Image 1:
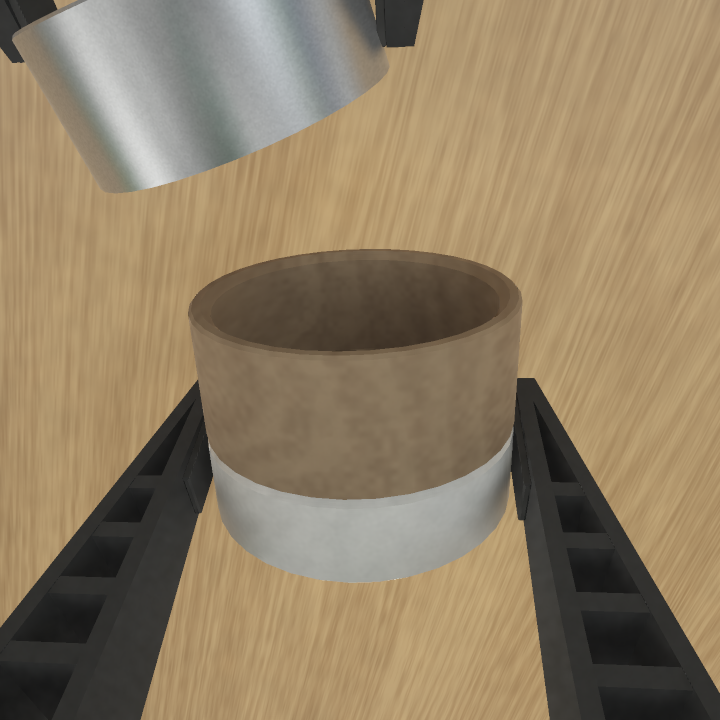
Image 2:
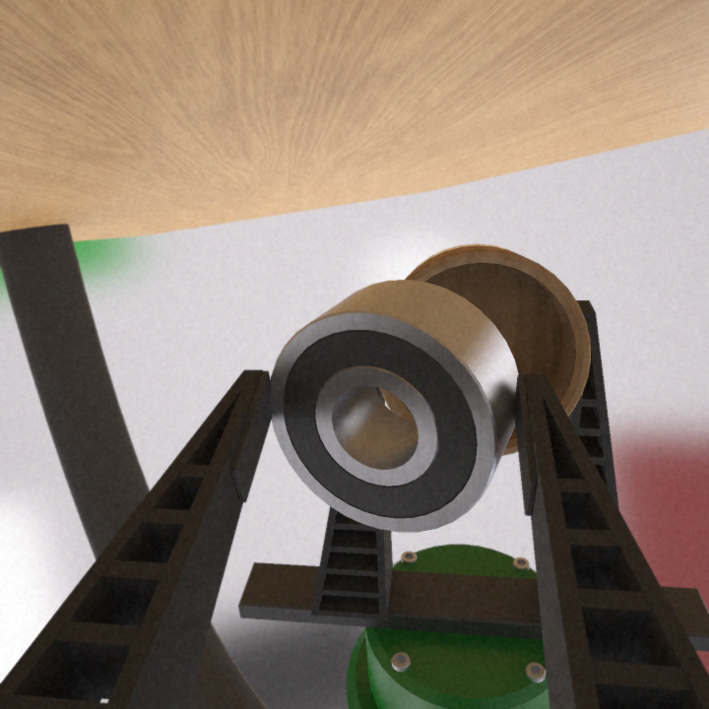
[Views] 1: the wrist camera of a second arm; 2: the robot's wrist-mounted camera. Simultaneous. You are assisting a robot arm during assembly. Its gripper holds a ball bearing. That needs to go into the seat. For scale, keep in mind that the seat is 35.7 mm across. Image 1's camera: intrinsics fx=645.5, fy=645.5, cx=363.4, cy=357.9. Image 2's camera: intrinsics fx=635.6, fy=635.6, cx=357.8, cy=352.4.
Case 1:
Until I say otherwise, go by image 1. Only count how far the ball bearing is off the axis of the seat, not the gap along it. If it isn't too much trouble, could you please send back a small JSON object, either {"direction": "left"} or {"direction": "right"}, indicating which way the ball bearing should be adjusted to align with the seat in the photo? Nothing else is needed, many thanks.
{"direction": "right"}
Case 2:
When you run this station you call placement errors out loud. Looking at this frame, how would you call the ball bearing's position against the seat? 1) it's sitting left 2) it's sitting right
1
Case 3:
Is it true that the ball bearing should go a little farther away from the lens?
No
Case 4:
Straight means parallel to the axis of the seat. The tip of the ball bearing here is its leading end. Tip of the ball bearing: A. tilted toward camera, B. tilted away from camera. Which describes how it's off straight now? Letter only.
B
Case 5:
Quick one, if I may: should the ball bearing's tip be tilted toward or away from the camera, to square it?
Toward
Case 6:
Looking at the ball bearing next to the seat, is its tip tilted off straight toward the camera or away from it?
Its tip is tilted off away from the camera.
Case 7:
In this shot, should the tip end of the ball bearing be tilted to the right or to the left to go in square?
It should be tilted to the left.
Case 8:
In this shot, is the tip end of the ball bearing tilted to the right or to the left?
It's tilted to the right.
